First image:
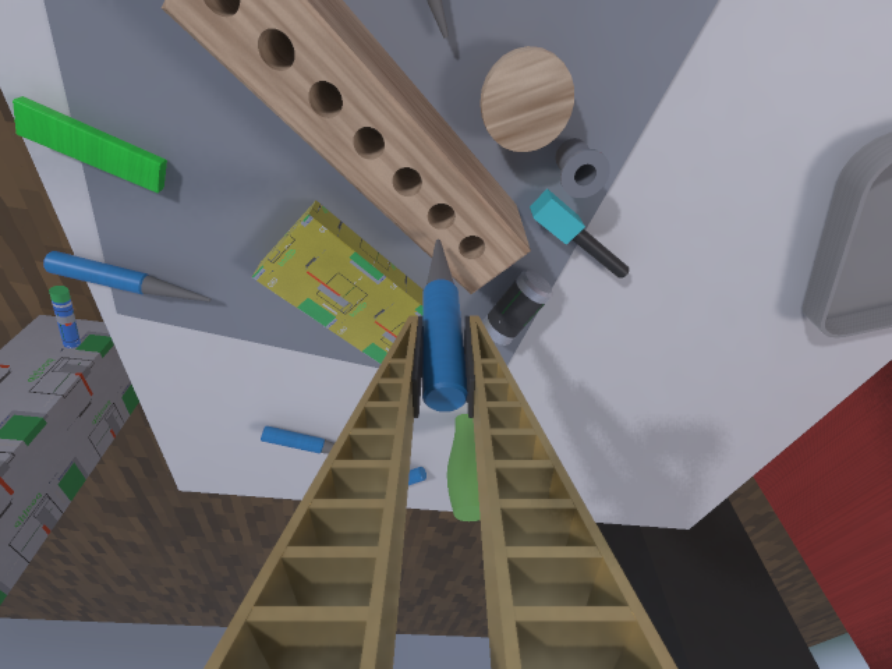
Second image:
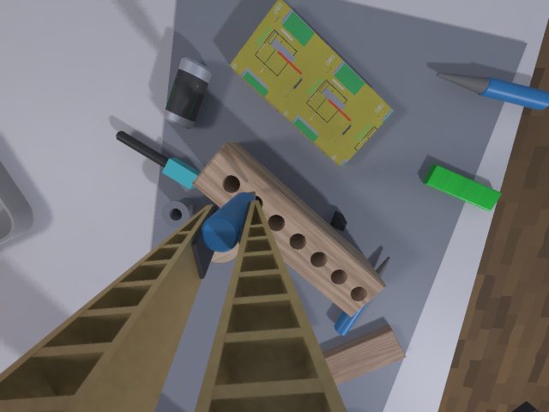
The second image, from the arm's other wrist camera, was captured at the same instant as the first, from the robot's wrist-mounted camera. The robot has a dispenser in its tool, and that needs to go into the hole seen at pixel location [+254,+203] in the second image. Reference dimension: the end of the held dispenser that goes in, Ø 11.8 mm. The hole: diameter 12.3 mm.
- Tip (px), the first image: x=438, y=241
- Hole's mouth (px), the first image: x=441, y=216
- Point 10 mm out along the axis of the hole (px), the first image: x=441, y=227
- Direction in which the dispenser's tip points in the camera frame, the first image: [-0.04, -0.68, 0.73]
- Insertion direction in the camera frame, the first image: [-0.01, -0.66, 0.76]
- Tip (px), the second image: x=253, y=193
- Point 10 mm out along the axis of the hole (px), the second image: x=252, y=207
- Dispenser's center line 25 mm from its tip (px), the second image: x=248, y=200
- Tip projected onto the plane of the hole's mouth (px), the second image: x=254, y=191
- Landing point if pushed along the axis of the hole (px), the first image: x=438, y=234
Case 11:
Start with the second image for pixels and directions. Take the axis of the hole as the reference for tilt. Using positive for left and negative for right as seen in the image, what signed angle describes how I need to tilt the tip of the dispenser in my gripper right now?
2°
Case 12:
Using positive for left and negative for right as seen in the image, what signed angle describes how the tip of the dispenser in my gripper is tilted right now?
-2°
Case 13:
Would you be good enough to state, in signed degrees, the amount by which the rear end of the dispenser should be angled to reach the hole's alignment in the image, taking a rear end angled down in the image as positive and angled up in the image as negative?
+2°
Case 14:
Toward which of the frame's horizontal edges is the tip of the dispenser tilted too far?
Toward the bottom edge
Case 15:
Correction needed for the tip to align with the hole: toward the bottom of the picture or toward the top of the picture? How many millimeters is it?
8.9 mm down
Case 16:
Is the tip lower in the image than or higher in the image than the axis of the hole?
Higher
